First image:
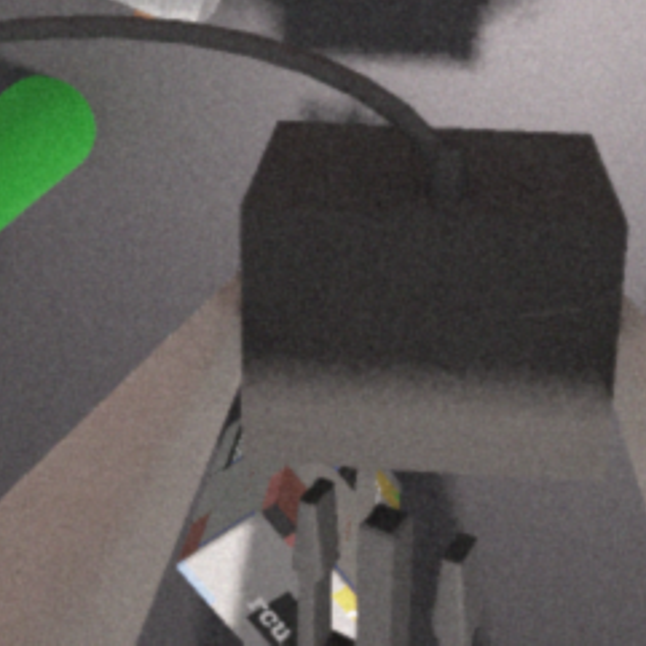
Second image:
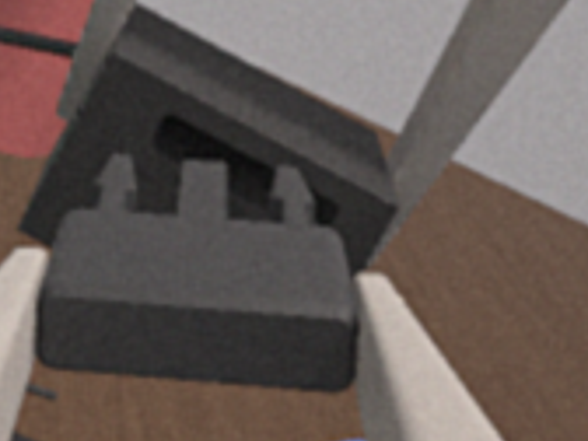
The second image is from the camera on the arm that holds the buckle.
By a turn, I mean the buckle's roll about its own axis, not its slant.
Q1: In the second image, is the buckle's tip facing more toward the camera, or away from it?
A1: Away
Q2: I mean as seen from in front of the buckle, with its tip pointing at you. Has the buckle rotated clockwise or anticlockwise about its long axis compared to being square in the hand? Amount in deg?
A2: 0°
